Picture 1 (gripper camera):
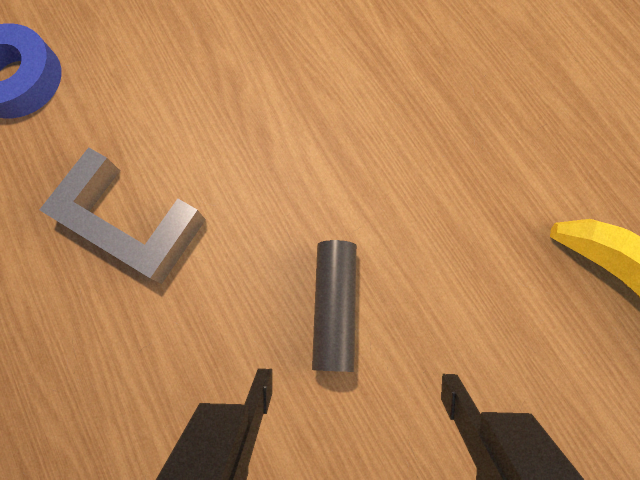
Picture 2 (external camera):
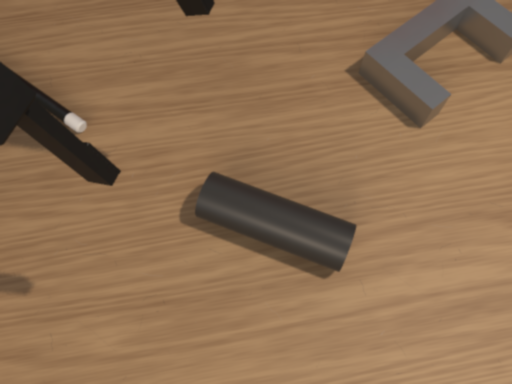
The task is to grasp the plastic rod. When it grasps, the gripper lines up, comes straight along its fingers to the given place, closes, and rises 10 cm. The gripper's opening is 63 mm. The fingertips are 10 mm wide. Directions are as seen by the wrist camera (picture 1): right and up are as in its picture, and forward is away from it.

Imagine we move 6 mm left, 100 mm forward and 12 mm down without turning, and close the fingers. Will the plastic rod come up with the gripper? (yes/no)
yes

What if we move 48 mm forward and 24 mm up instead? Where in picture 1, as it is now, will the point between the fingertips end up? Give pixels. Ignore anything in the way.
(348, 302)

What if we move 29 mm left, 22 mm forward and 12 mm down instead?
(283, 394)

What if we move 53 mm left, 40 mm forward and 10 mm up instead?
(234, 334)

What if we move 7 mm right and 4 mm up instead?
(374, 371)

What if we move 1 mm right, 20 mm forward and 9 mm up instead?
(355, 347)

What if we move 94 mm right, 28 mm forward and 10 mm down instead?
(567, 385)

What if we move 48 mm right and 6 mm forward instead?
(479, 379)

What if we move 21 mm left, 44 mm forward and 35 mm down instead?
(304, 429)
